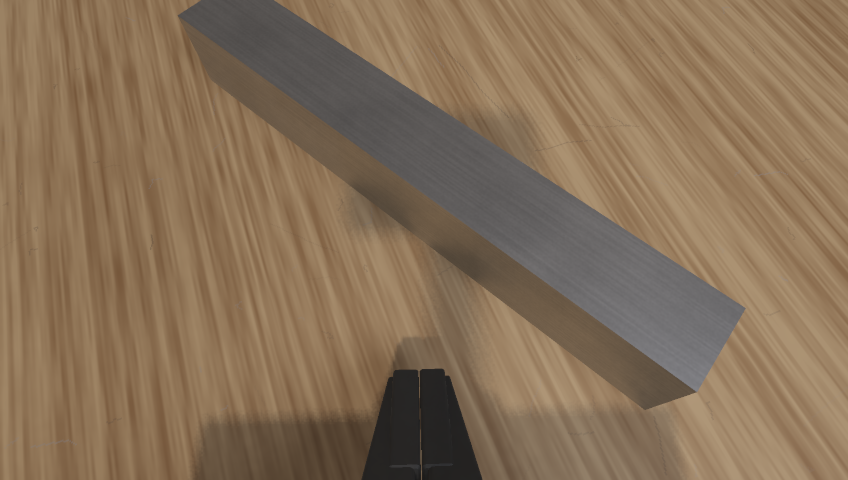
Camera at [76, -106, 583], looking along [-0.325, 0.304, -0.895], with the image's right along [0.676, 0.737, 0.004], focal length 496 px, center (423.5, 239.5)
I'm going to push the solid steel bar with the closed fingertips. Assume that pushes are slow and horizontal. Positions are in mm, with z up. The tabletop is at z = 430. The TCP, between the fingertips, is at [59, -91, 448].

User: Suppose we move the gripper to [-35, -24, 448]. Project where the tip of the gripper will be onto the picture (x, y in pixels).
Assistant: [380, 69]

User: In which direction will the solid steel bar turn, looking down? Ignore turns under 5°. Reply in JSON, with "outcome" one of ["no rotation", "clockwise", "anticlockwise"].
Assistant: {"outcome": "clockwise"}

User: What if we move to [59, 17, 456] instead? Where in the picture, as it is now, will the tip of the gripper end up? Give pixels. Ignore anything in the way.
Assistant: [671, 151]
